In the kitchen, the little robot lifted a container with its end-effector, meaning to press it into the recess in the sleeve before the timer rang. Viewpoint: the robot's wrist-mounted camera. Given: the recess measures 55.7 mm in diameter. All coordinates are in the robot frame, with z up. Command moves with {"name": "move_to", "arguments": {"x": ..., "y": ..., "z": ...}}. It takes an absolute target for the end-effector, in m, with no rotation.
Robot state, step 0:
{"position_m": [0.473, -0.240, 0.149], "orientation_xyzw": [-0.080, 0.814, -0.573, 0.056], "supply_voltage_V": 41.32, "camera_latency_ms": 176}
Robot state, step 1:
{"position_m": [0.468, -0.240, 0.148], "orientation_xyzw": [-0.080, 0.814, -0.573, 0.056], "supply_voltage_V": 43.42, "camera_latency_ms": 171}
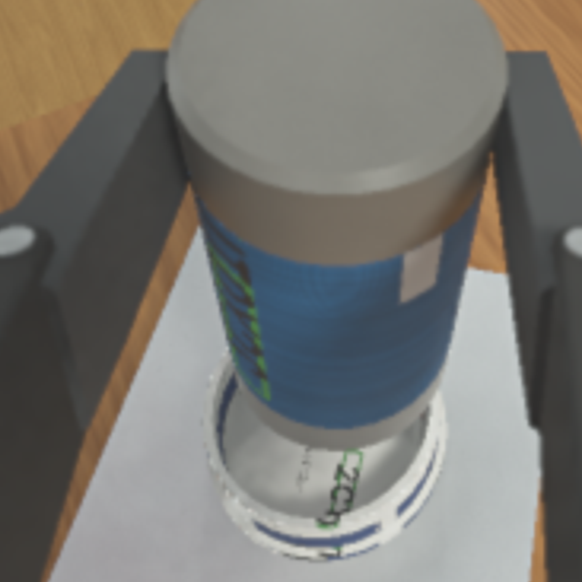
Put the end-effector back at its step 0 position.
{"name": "move_to", "arguments": {"x": 0.473, "y": -0.240, "z": 0.149}}
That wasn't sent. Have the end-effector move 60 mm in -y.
{"name": "move_to", "arguments": {"x": 0.468, "y": -0.300, "z": 0.148}}
